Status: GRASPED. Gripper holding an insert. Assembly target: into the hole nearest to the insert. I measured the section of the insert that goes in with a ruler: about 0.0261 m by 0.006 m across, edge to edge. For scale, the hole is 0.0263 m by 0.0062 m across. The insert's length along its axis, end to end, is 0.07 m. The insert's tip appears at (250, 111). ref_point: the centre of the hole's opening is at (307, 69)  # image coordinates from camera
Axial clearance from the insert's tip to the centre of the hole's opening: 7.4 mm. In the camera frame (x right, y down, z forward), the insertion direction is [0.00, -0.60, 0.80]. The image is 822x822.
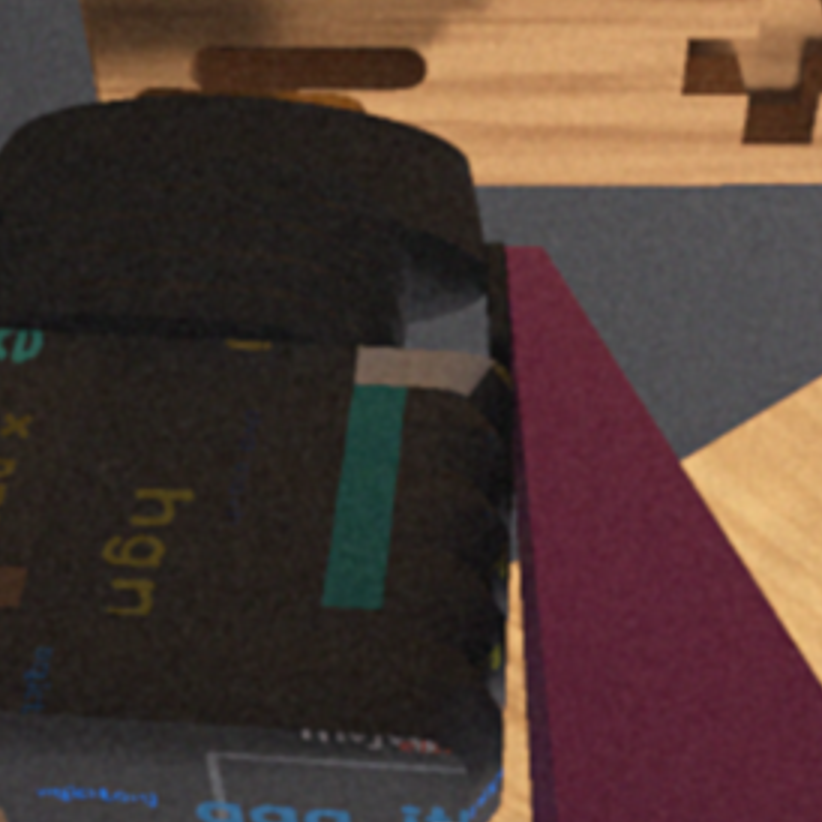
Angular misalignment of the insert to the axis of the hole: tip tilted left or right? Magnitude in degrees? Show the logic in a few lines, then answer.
Tip at (250, 111)
50 mm back along its center line: (139, 525)
If it were straight, that would be at (182, 524)
The difference has a component of 43.1 px left
At about 12.98 px/mm, that's 43.1 / 12.98 = 3.3 mm
Its tail end leans asin(3.3 / 50) = 4° that way, so its tip points right
Answer: right, 4°
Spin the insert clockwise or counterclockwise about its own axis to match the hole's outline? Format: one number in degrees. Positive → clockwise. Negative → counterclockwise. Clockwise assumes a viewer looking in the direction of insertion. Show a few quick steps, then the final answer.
Across its tip, its midline runs from (135, 106) to (365, 115)
Matched to the hole, that would run from (135, 106) to (365, 115)
So it's rolled about 0°
Answer: 0
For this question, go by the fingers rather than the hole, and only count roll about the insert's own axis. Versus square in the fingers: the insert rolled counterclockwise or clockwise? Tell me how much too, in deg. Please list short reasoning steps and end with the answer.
Across its tip, its midline runs from (135, 106) to (365, 115)
Square in the fingers, that would run from (135, 106) to (365, 115)
So it's rolled about 0°
Answer: 0°
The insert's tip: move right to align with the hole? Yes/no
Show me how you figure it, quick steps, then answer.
Tip at (250, 111), hole at (307, 69)
Gap along the axis ≈ 7.4 mm
Pushed straight in, it lands at (257, 67)
Its miss has a component of 49.9 px left
Scale that way ≈ 9.24 px/mm
Offset = 49.9 / 9.24 = 5.4 mm
Answer: yes
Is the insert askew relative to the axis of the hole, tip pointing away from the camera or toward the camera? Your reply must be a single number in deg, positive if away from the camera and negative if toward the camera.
-1
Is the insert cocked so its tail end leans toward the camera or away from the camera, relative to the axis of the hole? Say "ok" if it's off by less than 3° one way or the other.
ok
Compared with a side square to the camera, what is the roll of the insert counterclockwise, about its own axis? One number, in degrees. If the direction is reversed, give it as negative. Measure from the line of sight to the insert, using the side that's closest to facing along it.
16
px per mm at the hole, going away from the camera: 7.2
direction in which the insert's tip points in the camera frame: [0.07, -0.60, 0.79]
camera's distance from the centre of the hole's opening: 16.1 cm
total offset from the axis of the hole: 5.5 mm
